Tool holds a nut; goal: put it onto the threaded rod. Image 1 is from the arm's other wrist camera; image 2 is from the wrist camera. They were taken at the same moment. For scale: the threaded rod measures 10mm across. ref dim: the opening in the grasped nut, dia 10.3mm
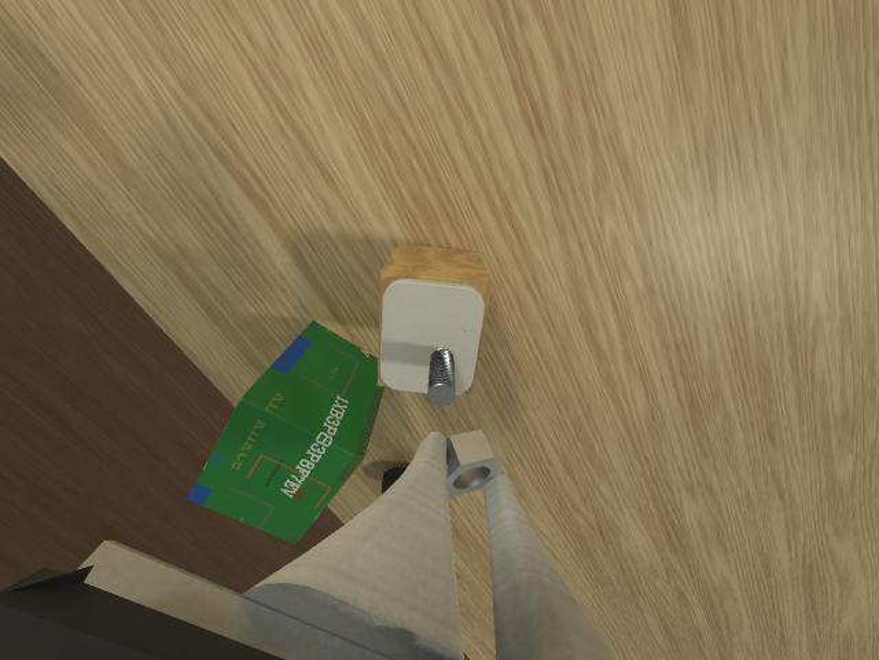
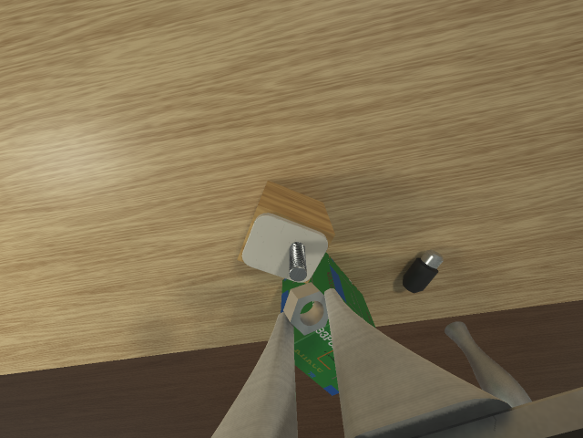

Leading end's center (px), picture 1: (460, 449)
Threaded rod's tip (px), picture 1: (441, 395)
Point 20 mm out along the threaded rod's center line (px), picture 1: (440, 436)
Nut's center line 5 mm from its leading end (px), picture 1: (466, 465)
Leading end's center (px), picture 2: (303, 302)
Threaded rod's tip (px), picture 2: (298, 274)
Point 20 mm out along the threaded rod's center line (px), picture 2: (299, 302)
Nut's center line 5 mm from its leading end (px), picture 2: (308, 308)
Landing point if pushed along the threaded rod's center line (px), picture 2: (301, 266)
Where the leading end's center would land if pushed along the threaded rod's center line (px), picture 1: (457, 396)

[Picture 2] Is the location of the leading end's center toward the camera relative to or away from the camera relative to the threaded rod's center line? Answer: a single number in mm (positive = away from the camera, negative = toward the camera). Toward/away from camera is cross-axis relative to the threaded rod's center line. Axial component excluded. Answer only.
-5

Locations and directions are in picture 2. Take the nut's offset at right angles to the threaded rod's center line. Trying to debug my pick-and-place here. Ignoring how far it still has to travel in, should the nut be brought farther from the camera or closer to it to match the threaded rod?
Farther

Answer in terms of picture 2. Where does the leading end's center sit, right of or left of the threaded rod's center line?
Right

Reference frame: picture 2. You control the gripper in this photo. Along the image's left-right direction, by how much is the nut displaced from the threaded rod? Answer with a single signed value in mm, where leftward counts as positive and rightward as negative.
-2 mm

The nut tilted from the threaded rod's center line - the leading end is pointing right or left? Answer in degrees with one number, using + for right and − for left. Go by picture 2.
-21

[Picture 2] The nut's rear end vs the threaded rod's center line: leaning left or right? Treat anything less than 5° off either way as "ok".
Right

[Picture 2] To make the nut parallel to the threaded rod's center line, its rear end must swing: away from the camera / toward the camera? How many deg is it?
13° away
